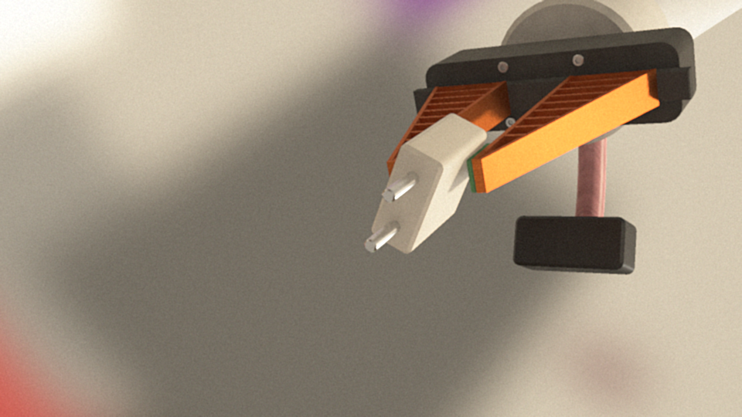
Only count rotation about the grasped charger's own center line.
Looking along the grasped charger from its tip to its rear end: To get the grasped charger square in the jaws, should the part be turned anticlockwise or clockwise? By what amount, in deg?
Anticlockwise, 31°
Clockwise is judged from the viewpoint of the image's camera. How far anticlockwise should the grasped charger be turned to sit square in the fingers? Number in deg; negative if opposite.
31
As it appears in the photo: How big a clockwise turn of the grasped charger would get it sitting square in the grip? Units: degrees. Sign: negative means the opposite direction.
-31
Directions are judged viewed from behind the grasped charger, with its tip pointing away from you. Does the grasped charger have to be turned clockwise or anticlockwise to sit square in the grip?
Clockwise
